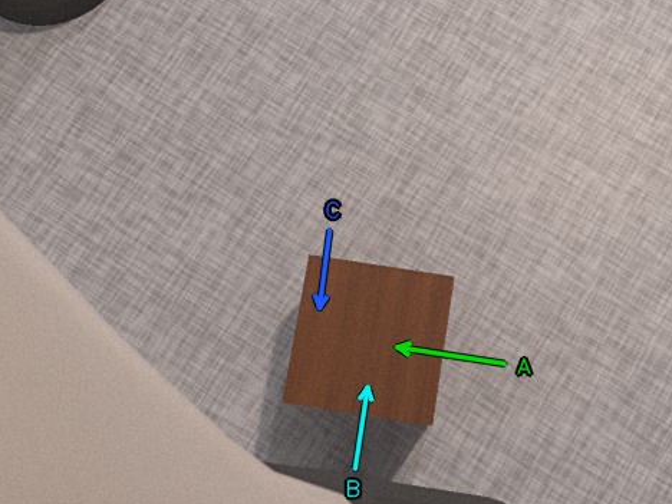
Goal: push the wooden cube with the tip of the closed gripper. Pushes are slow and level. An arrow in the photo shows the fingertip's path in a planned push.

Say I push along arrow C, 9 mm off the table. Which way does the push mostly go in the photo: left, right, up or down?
down

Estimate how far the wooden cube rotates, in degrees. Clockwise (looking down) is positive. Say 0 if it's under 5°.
-19
